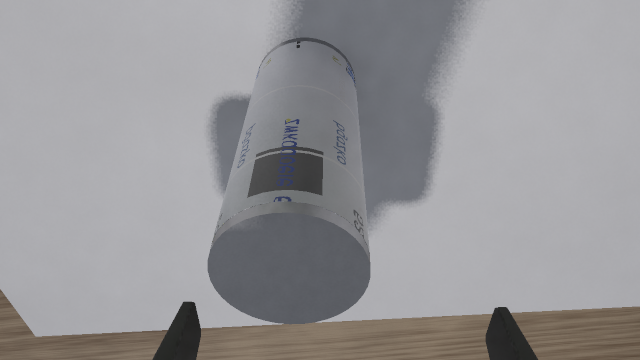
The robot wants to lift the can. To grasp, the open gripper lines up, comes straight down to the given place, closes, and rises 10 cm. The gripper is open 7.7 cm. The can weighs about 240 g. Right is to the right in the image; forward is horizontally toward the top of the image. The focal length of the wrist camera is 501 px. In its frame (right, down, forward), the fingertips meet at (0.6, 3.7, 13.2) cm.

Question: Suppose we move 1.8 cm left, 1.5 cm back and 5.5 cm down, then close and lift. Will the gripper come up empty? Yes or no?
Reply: No

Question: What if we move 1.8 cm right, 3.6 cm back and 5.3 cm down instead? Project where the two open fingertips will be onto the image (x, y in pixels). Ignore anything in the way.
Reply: (285, 262) and (482, 265)
